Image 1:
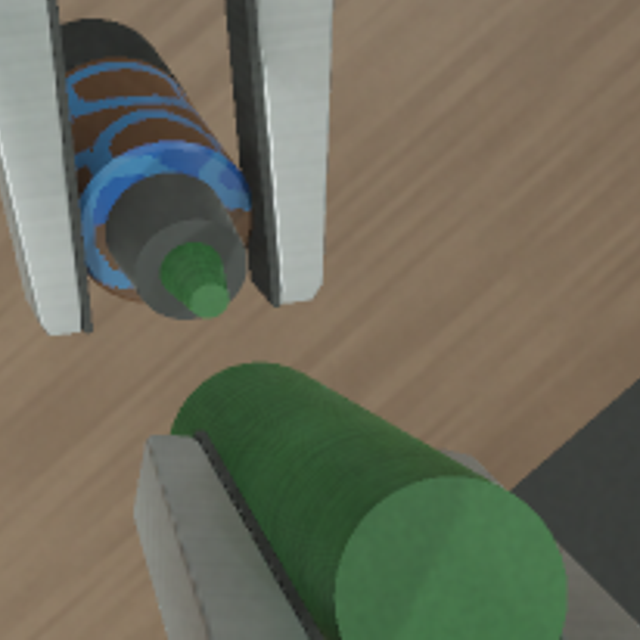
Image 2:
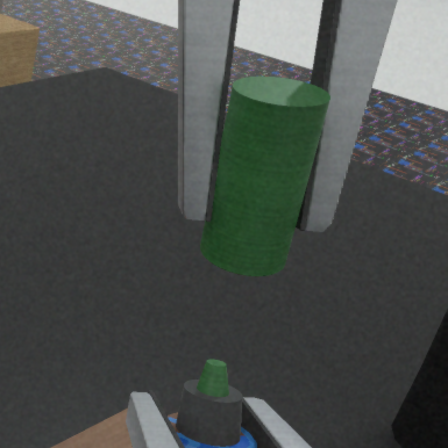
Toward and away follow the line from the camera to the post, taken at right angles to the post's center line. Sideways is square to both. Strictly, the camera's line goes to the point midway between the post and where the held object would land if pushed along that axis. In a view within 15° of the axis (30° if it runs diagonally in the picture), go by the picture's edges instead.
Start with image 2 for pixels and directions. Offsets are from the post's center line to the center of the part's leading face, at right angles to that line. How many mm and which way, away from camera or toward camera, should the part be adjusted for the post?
2.4 mm toward the camera.

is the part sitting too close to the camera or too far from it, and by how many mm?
too far from the camera, 2.4 mm

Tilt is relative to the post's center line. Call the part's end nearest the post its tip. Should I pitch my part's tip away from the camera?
No.

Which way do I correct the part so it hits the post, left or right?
left

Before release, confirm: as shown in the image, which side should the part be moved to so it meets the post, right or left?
Left

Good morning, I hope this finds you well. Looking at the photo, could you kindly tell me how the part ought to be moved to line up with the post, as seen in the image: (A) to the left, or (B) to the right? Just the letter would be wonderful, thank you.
A

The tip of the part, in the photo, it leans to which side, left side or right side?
left

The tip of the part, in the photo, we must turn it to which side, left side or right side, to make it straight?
right

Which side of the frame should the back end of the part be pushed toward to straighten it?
Left
